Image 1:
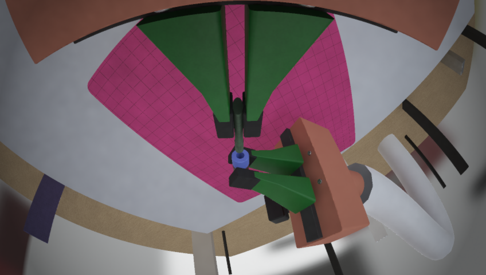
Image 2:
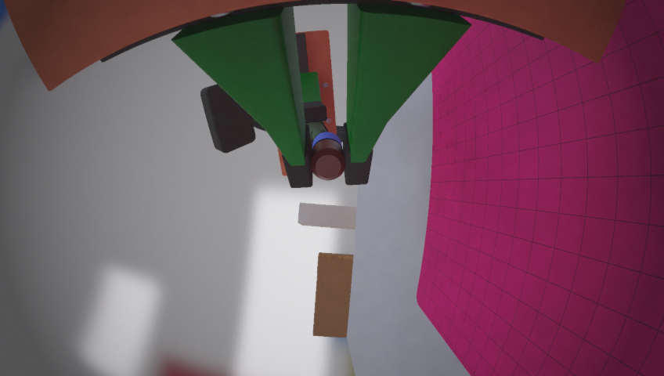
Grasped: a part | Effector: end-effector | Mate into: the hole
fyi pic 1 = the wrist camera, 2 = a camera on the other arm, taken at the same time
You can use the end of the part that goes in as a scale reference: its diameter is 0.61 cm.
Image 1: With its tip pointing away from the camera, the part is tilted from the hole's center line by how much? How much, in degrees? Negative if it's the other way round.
9
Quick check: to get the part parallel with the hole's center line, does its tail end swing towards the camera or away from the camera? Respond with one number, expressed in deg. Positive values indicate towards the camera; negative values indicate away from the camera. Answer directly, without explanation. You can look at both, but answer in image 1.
-9
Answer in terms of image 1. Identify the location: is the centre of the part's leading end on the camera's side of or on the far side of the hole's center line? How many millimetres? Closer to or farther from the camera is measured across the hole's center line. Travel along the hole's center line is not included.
Camera's side, 4 mm
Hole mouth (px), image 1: x=240, y=155
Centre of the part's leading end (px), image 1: x=239, y=149
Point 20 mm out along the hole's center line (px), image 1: x=239, y=137
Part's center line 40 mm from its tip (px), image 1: x=238, y=112
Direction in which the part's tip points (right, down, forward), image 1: [0.00, 0.56, 0.83]
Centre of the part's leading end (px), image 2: x=319, y=139
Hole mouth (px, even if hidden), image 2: x=327, y=145
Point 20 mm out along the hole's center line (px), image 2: x=326, y=133
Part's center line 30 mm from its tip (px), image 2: x=312, y=125
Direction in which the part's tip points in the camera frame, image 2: [0.20, 0.48, -0.86]
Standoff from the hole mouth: 11 mm
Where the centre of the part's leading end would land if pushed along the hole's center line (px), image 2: x=319, y=146
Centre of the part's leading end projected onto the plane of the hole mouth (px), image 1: x=240, y=158
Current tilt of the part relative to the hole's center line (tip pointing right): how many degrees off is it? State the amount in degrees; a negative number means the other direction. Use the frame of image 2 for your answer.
9
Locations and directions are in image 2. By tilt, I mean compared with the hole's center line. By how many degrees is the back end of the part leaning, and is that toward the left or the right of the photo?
9°, toward the left.
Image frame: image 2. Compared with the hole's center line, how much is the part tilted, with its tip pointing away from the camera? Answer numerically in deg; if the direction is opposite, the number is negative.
0
